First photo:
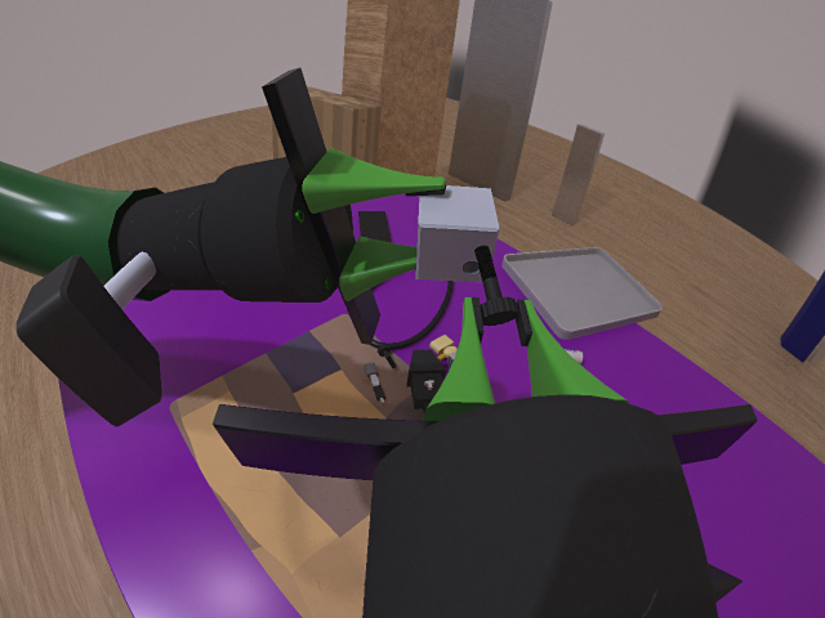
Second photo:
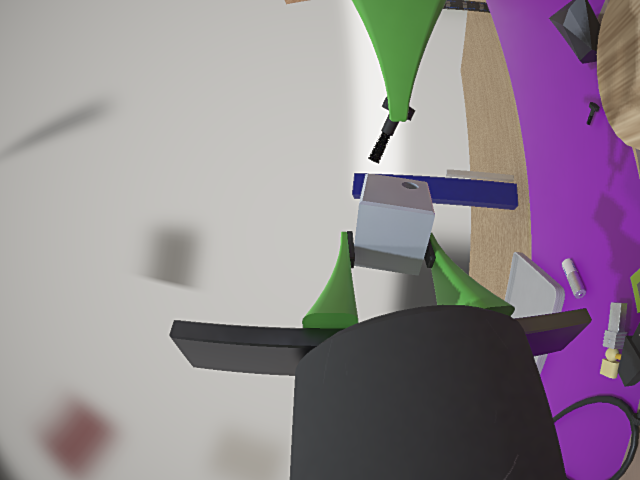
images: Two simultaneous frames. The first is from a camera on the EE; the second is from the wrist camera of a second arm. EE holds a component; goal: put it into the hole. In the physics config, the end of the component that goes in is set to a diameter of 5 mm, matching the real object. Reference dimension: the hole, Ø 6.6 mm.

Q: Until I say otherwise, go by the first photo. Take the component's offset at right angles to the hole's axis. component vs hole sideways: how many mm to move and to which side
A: 4.2 mm, left
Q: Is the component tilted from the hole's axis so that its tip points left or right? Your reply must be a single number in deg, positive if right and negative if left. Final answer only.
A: -7.0
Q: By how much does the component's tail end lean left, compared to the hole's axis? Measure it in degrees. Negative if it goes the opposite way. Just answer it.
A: -7.0
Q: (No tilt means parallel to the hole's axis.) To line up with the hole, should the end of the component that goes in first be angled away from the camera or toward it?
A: away
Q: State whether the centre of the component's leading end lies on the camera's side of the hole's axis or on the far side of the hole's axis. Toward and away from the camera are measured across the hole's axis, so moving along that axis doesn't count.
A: camera's side
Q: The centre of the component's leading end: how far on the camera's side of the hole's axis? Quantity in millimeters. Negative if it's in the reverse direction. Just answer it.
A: 14.5
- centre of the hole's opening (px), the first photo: (471, 267)
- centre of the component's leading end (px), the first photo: (481, 248)
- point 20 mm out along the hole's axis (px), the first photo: (475, 309)
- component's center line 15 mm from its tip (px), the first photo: (492, 290)
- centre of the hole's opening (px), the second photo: (409, 185)
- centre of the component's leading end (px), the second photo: (373, 161)
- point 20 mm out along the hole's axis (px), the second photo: (418, 135)
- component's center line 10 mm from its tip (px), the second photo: (384, 137)
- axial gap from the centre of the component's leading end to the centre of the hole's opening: 7.4 mm
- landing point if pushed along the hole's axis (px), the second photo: (371, 178)
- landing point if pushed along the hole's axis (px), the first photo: (479, 234)
